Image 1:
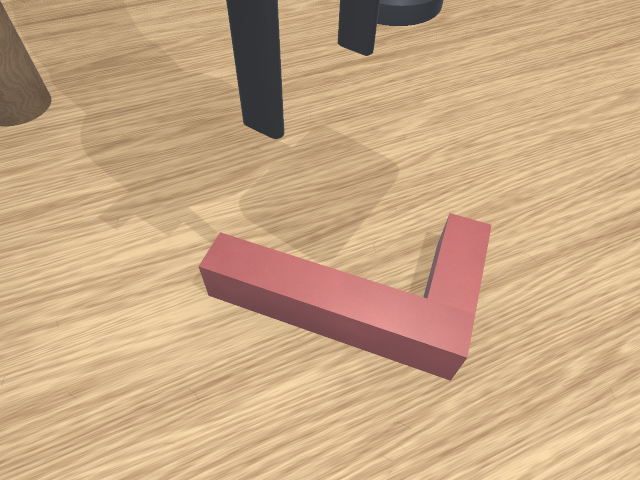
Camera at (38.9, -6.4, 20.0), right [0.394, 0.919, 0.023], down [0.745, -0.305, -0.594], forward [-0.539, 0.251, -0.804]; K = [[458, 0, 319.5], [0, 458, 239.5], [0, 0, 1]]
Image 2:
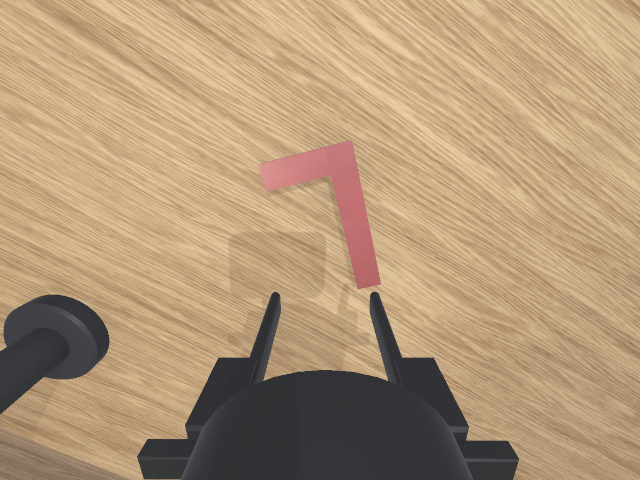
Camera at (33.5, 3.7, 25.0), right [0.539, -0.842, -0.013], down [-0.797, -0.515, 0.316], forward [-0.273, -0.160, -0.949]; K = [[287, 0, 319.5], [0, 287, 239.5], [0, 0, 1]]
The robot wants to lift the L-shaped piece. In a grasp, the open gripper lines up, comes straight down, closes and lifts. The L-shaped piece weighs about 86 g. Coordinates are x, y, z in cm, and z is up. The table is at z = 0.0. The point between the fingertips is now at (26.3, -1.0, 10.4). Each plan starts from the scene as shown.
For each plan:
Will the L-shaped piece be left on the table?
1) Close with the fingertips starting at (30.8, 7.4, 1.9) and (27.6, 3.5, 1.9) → No.
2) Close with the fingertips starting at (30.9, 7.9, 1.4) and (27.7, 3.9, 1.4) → No.
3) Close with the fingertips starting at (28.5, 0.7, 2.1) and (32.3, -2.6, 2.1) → No.
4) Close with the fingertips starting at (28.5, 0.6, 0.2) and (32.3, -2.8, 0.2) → No.
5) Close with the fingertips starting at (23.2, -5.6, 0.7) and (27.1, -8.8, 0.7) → Yes.
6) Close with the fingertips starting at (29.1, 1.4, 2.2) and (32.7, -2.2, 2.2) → No.
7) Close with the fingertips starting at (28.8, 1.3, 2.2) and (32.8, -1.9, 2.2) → No.
